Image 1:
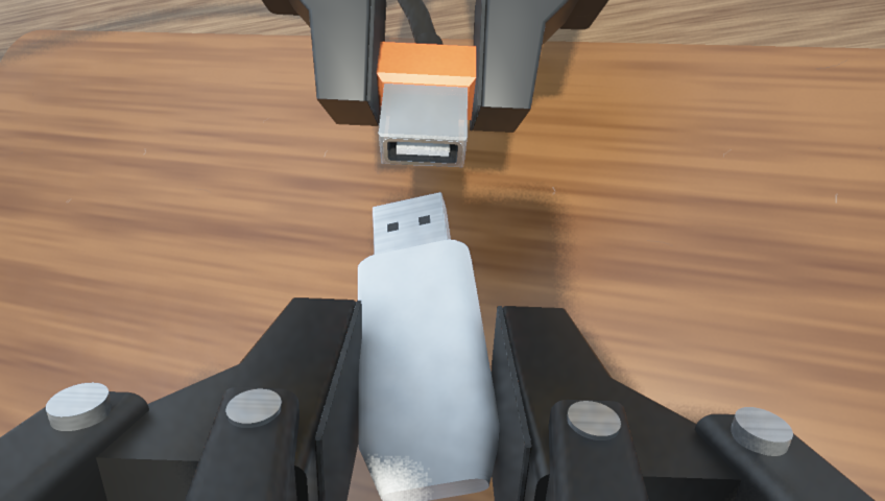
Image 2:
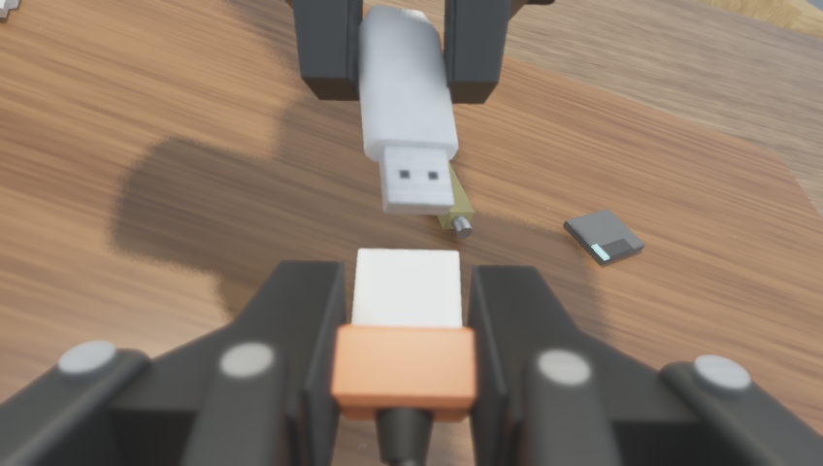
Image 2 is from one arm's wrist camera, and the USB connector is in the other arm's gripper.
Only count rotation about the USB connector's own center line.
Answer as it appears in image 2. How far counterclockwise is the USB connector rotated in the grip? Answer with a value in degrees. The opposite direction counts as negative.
-14

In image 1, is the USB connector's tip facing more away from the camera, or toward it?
Away
